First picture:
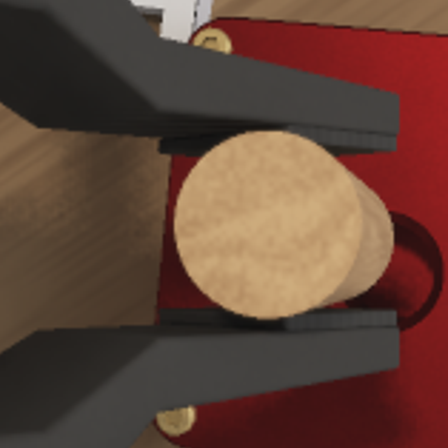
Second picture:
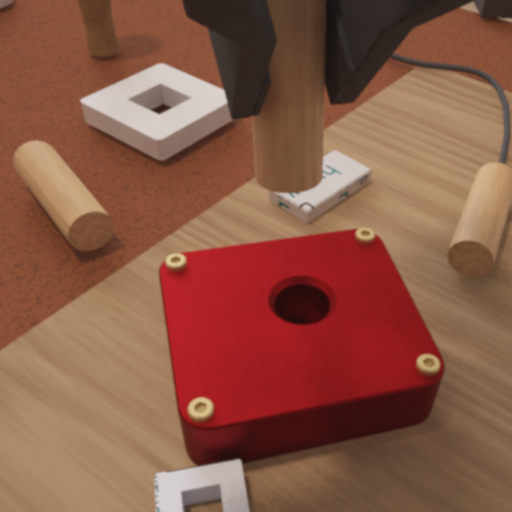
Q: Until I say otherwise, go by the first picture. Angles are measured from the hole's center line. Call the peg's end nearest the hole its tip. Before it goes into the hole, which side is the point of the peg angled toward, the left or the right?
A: It's angled toward the left.

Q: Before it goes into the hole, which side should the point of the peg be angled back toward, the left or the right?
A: It should be angled back toward the right.

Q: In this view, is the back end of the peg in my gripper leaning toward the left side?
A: No

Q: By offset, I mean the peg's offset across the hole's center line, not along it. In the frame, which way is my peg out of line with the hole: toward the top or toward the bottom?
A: top

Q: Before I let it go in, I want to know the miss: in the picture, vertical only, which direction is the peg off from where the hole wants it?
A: Up
